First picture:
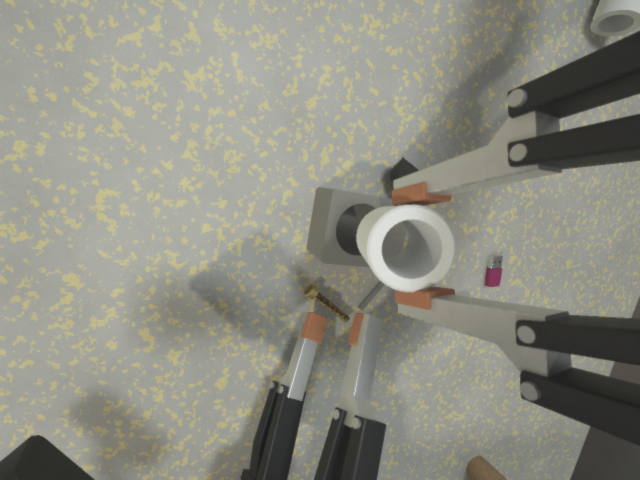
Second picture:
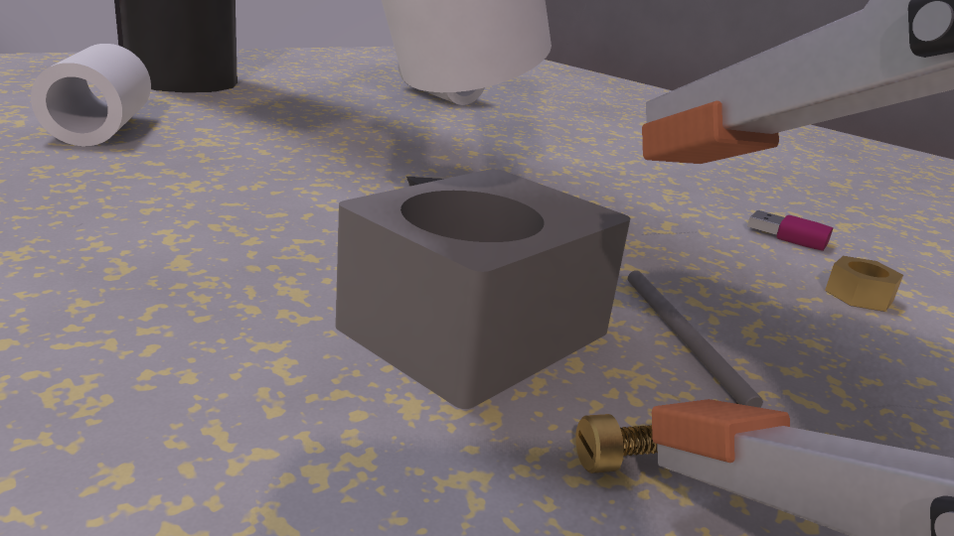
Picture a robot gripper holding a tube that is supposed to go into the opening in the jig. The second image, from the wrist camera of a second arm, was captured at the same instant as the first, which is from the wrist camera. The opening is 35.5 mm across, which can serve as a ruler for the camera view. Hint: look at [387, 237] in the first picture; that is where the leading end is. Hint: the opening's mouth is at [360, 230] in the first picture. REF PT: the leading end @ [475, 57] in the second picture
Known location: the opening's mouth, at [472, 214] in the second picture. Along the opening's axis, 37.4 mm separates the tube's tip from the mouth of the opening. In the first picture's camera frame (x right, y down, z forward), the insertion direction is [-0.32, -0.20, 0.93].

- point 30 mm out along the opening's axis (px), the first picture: [383, 239]
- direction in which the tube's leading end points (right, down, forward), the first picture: [0.04, -0.09, 0.99]
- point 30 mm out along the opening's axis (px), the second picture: [486, 92]
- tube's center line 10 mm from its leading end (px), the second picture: [466, 13]
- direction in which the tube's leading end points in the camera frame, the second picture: [0.19, 0.77, 0.60]
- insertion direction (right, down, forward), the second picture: [-0.10, 0.91, 0.41]
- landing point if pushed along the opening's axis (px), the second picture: [460, 213]
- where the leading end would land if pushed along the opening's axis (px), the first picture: [358, 226]
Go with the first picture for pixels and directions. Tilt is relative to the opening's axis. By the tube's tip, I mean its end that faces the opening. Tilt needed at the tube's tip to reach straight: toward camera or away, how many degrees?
Toward, 22°
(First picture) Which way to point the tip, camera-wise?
Toward the camera.
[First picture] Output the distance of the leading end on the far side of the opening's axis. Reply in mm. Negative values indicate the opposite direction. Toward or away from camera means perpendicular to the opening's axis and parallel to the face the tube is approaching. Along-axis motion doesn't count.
-2.7
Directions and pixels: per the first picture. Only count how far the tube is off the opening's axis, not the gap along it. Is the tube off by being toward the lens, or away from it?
Toward the lens, 2.7 mm.
